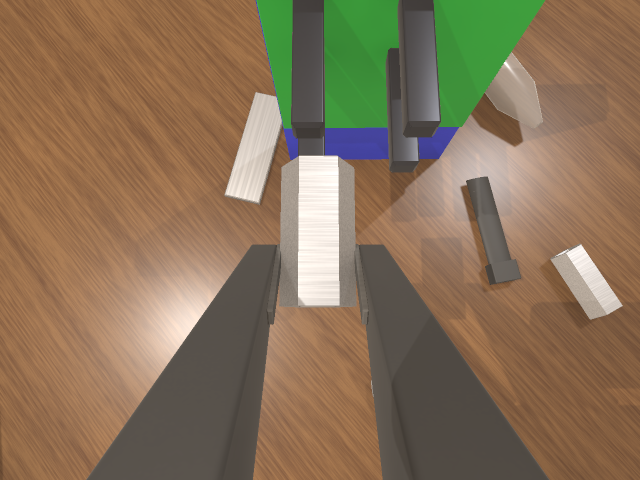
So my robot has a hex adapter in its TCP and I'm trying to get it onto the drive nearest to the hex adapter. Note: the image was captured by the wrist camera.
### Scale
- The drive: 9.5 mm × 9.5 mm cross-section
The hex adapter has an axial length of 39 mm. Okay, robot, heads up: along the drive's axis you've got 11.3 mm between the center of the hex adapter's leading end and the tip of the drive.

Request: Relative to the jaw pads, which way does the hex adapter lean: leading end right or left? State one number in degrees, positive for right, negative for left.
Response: 0
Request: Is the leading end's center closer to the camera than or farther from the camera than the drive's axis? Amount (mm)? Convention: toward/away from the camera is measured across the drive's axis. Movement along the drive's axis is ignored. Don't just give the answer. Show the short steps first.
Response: Leading end at (317, 166), drive at (308, 133)
Gap along the axis ≈ 11.3 mm
Pushed straight on, it lands at (317, 129)
Its miss has a component of 4.1 px closer to the camera
Scale that way ≈ 1.51 px/mm
Offset = 4.1 / 1.51 = 2.7 mm
Answer: Closer, 2.7 mm
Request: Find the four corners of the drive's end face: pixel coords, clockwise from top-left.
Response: (293, 127), (321, 127), (321, 138), (295, 139)
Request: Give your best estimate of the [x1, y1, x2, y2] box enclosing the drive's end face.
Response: [293, 127, 321, 139]
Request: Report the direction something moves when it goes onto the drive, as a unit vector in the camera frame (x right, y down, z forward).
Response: [0.00, -0.98, 0.21]
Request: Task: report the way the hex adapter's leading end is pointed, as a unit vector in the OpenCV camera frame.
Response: [0.00, -0.98, 0.19]
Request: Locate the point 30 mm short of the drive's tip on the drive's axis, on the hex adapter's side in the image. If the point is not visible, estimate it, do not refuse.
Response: (307, 233)
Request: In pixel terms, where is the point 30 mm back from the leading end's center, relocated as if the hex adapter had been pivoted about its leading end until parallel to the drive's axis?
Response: (317, 272)
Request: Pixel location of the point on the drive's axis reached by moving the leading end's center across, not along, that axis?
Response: (308, 169)
